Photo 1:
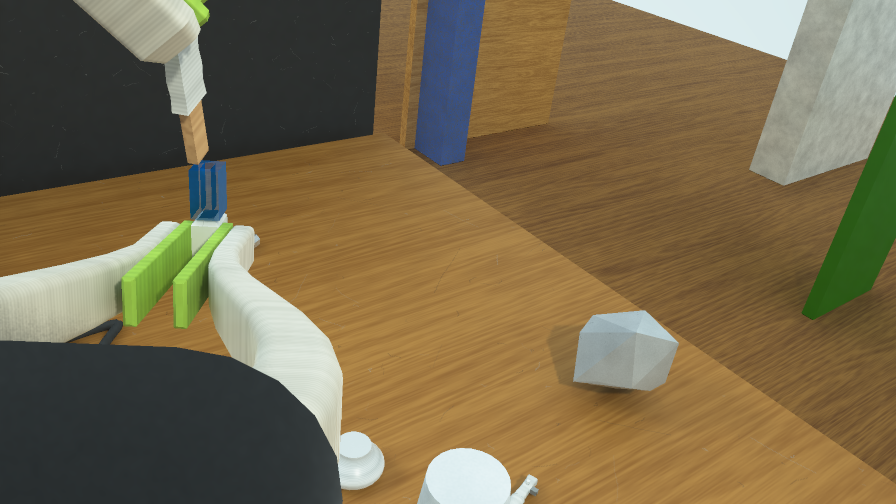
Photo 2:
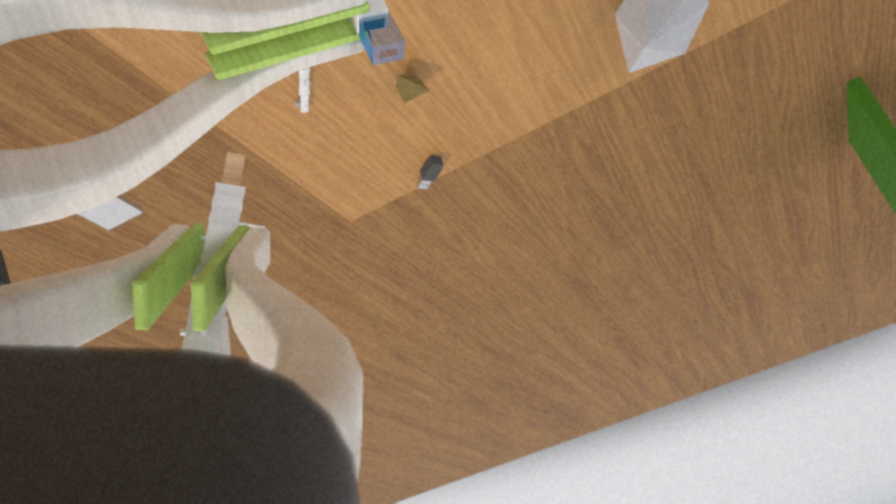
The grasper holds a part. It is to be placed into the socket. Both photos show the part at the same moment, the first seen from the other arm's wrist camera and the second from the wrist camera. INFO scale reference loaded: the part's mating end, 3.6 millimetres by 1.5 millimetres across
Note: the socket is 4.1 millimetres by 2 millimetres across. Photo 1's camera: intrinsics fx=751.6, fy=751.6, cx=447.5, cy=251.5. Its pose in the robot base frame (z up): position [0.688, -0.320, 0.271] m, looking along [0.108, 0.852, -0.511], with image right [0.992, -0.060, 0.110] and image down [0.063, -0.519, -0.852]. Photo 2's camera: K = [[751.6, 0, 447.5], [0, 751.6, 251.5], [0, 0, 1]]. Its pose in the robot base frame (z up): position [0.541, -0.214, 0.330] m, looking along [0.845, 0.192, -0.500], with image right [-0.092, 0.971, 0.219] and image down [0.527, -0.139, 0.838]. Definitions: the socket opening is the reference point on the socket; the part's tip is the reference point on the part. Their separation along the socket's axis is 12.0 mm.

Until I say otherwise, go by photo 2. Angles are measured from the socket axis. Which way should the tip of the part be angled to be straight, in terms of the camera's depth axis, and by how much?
Toward the camera, 6°
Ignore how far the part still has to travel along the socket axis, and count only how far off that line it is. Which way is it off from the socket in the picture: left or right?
Left
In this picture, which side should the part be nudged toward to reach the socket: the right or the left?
It should be nudged toward the right.
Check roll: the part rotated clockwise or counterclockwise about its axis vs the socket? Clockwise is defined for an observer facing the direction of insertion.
clockwise
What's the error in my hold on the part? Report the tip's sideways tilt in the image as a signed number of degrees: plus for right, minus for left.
21°
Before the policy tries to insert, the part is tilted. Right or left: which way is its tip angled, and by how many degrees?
Right, 21 degrees
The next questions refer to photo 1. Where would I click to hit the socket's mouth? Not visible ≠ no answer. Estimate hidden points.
(207, 165)
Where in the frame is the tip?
(198, 156)
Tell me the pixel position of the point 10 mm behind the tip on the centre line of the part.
(187, 92)
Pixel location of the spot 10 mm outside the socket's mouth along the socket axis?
(206, 112)
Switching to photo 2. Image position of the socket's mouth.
(388, 53)
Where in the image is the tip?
(236, 155)
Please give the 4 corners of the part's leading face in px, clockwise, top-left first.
(227, 151), (245, 155), (244, 159), (227, 156)
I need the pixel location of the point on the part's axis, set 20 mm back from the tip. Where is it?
(221, 235)
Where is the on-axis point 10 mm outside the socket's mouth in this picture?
(404, 84)
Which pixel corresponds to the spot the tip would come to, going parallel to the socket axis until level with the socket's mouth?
(222, 114)
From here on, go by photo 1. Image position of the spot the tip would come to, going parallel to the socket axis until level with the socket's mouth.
(201, 239)
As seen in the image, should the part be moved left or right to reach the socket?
Right
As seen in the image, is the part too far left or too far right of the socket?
Too far left
